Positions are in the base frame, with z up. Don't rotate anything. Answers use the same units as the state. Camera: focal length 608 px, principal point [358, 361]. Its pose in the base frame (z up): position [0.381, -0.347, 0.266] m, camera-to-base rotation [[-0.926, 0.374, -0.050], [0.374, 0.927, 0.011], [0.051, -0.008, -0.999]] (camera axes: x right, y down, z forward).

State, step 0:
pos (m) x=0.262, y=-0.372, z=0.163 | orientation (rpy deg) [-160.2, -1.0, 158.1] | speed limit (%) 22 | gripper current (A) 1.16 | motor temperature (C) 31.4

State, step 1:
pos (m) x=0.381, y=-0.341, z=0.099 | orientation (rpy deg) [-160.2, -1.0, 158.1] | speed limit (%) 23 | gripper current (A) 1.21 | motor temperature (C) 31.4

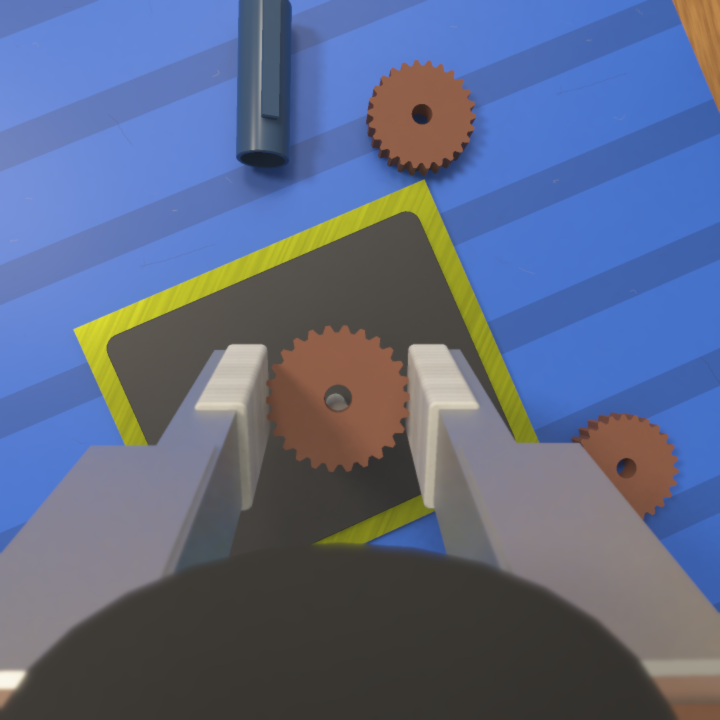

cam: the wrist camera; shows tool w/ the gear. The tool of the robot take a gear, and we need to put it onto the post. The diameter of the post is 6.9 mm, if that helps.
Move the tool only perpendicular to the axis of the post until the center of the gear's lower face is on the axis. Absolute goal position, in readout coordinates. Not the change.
x=0.383, y=-0.337, z=0.099
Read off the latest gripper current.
1.21 A
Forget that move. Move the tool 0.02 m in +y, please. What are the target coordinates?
x=0.381, y=-0.321, z=0.099
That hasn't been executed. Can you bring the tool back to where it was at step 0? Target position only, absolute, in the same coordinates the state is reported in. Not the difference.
x=0.262, y=-0.372, z=0.163
